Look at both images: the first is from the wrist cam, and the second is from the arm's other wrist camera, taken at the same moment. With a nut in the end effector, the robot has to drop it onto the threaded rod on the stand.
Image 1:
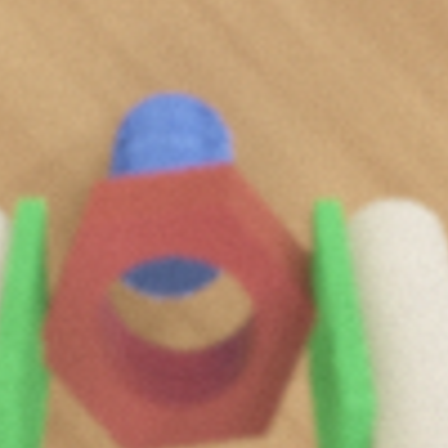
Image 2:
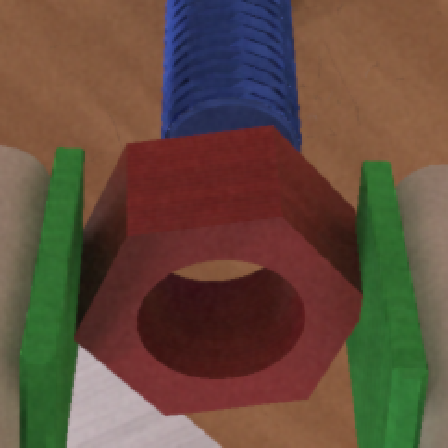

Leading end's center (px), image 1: (182, 279)
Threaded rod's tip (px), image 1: (168, 239)
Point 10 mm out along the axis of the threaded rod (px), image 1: (165, 290)
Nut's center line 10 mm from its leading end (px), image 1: (175, 331)
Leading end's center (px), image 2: (215, 224)
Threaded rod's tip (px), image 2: (231, 157)
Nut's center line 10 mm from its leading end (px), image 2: (221, 319)
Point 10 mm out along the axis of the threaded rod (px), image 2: (232, 239)
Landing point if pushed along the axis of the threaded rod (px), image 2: (214, 158)
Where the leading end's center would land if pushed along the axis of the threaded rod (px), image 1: (183, 238)

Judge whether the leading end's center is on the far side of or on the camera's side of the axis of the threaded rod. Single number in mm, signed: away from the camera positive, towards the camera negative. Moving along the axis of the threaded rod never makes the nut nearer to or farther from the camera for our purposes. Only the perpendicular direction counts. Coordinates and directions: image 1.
-0.2

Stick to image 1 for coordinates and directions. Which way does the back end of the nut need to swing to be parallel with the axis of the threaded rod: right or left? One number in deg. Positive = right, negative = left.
+2

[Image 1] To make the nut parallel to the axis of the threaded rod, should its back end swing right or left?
Right

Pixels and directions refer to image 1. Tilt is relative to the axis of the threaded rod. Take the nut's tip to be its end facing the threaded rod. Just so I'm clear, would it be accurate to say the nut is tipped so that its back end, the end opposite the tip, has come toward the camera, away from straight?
Yes

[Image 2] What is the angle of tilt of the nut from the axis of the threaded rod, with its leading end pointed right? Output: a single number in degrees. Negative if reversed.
-2

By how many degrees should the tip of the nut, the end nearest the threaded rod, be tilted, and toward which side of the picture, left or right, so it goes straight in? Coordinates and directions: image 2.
2° to the right

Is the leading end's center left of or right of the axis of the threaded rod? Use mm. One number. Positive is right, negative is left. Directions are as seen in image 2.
-1.4

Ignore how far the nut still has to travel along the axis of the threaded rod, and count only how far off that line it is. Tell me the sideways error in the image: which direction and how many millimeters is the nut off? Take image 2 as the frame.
Left, 1.4 mm

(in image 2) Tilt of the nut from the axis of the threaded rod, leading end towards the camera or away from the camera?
Towards
